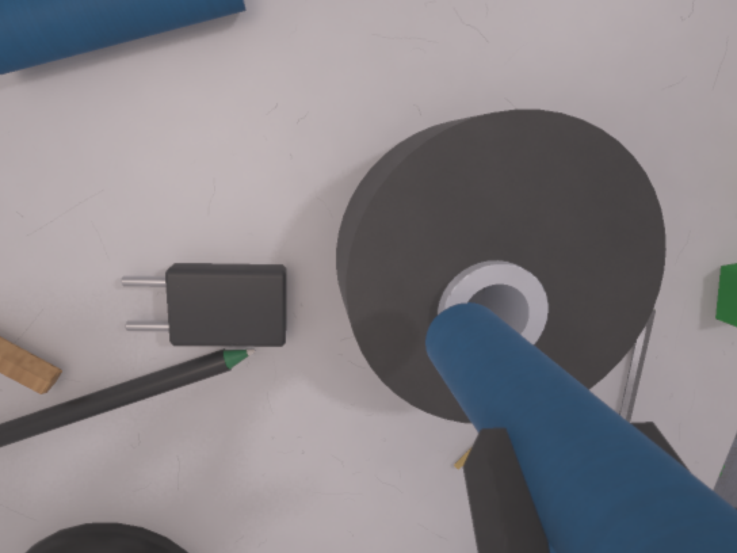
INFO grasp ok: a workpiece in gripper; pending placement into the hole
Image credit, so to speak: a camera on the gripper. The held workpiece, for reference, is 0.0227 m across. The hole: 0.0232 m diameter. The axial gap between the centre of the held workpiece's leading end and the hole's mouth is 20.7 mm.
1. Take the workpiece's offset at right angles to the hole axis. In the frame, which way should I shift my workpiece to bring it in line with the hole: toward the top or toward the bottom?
bottom
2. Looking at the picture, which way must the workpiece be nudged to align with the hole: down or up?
Down
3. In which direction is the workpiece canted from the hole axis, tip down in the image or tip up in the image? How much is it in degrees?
0°
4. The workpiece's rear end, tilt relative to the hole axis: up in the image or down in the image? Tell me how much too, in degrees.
0°
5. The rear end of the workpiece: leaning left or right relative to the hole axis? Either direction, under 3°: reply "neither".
neither
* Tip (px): (463, 339)
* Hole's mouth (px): (495, 317)
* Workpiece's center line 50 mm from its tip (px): (555, 441)
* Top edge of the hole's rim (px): (499, 283)
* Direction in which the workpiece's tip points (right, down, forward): [-0.06, -0.29, 0.96]
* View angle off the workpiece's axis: 30°
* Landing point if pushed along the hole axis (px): (442, 315)
